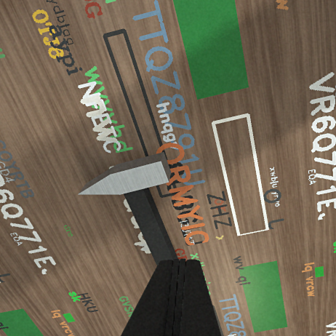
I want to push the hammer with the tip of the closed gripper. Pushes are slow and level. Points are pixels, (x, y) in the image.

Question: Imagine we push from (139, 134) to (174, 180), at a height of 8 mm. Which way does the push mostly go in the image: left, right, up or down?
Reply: down

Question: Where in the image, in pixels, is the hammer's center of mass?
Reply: (136, 185)

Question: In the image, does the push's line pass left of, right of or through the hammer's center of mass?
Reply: Right of it

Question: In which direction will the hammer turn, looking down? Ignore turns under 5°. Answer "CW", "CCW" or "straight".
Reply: CW
